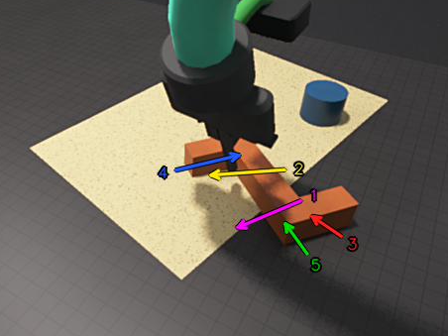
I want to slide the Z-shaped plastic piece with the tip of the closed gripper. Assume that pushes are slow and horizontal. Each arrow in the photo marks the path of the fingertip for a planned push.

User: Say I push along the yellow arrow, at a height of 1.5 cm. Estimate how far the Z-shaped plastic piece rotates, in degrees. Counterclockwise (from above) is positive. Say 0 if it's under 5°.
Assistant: 26
